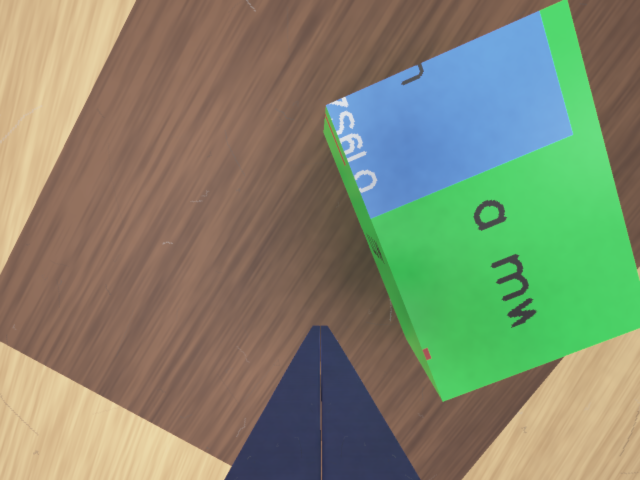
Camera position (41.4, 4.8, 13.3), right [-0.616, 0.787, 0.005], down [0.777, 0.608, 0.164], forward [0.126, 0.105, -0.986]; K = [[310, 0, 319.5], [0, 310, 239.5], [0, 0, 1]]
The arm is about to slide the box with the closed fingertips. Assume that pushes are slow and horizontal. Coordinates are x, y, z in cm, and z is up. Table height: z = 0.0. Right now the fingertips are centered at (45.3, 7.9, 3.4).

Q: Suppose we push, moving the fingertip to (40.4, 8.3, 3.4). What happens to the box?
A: It slides, and turns clockwise by about 10° (seen from above).

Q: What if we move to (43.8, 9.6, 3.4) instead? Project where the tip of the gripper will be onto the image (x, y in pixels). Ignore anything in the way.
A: (386, 335)

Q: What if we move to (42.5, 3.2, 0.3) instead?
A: (272, 187)

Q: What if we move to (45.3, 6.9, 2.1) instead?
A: (299, 306)

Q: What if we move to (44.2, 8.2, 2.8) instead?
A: (346, 312)

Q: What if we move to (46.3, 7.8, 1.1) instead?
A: (301, 328)
